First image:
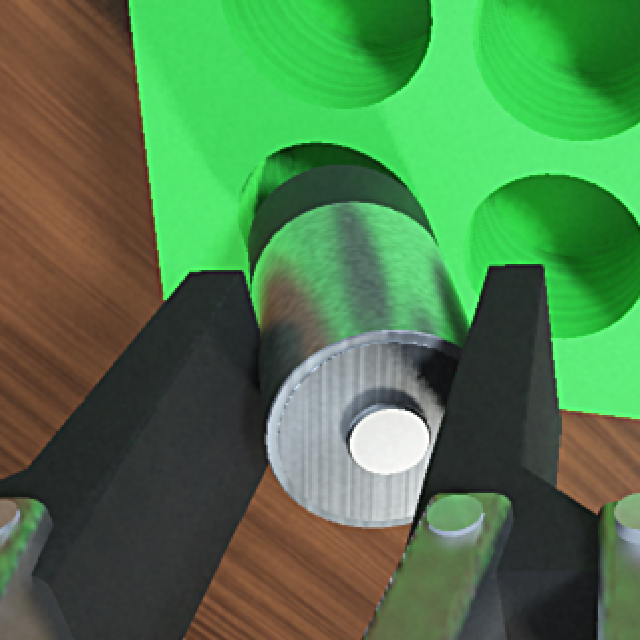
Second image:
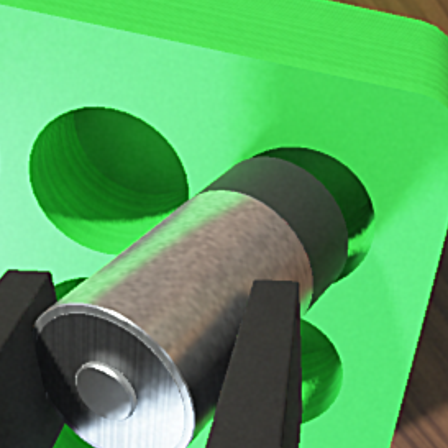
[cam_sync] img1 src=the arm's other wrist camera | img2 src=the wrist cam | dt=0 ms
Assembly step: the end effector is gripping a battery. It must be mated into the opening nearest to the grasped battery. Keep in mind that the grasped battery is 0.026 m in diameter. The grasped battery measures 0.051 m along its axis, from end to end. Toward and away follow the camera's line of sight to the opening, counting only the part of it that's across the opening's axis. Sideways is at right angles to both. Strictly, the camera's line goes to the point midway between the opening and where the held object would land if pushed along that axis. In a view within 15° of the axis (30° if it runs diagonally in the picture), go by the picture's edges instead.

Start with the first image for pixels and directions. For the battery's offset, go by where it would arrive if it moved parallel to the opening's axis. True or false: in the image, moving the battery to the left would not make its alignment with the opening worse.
True
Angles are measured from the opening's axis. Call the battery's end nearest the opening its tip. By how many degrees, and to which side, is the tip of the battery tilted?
16° to the left
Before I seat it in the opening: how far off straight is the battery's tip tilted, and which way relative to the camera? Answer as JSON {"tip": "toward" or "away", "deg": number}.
{"tip": "away", "deg": 13}
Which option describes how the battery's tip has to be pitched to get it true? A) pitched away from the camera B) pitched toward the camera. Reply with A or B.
B
